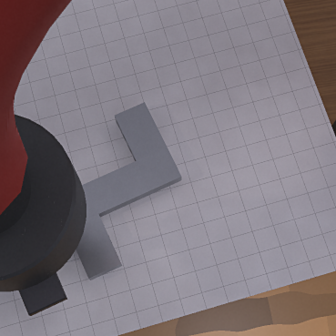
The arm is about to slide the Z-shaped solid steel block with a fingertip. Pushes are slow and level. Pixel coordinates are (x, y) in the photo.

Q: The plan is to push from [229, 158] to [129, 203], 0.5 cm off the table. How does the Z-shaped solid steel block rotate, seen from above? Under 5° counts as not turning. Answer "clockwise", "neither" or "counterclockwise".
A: clockwise

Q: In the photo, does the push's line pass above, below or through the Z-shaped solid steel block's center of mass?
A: Below it

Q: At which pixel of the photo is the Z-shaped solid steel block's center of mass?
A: [118, 189]

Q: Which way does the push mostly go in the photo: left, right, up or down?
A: left
